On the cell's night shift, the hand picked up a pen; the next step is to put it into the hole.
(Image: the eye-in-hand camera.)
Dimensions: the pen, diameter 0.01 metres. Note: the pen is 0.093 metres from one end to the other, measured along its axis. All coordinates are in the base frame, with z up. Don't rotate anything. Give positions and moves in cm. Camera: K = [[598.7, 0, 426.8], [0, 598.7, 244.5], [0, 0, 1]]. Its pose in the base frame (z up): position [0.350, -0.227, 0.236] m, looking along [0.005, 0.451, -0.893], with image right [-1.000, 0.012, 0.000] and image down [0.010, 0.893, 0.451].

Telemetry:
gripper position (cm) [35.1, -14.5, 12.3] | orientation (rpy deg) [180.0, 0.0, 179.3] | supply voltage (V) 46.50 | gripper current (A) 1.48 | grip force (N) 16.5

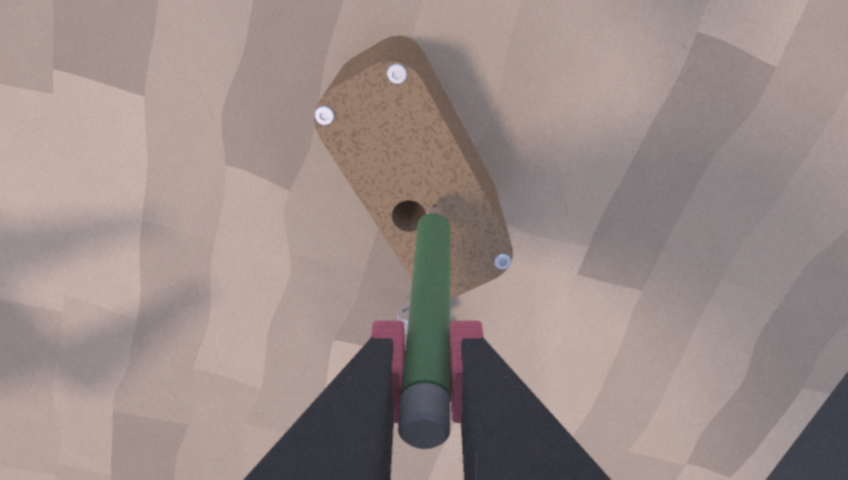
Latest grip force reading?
16.5 N
